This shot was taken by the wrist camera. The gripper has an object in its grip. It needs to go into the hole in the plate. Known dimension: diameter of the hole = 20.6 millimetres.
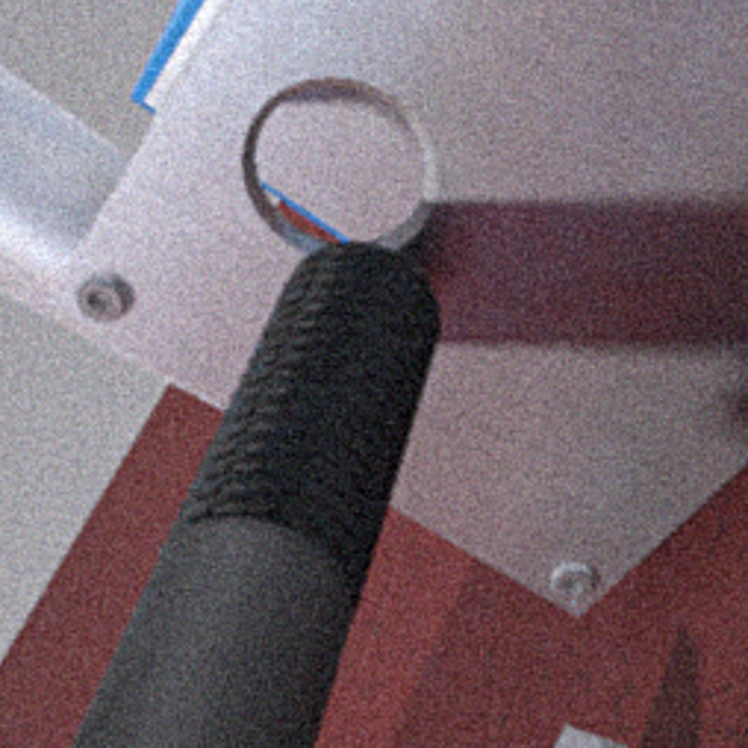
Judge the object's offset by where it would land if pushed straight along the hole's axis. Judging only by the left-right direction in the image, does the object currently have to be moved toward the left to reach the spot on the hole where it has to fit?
Yes
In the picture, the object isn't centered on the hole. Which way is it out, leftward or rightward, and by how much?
Rightward, 6 mm
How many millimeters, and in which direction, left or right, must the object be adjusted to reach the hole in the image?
6 mm, left
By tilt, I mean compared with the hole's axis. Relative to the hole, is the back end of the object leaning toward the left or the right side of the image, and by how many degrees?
Toward the left side, 6 degrees
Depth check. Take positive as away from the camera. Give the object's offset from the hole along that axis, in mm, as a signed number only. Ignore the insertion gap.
+13
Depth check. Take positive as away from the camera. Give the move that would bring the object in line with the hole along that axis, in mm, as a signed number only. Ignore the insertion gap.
-13
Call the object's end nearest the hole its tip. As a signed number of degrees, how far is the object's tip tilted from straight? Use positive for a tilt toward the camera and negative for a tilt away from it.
+2°
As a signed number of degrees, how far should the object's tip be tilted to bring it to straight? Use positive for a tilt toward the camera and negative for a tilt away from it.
-2°
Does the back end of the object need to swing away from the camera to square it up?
No
